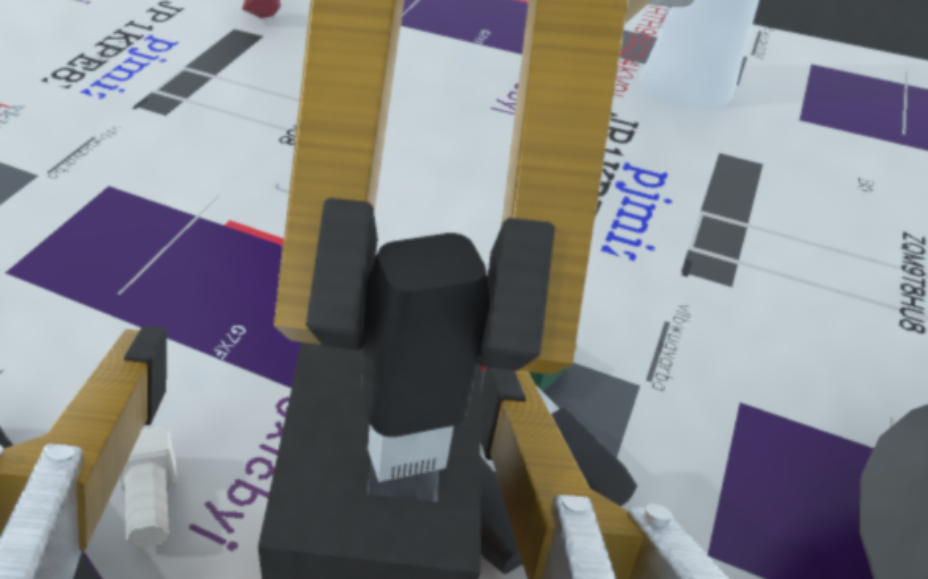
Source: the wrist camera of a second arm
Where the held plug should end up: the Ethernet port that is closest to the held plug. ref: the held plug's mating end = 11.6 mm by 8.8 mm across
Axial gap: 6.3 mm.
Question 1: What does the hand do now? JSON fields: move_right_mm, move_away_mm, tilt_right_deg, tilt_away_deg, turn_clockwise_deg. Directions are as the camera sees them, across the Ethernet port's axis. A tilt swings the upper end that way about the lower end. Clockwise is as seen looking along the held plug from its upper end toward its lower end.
{"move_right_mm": -0.1, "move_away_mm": 0.0, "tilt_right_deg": 0, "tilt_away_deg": 0, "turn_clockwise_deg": 21}
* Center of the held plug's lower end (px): [406, 459]
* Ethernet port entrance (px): [403, 480]
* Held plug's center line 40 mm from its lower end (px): [428, 286]
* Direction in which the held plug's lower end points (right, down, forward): [-0.01, 0.67, 0.74]
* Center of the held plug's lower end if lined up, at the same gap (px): [406, 459]
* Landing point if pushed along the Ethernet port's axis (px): [403, 480]
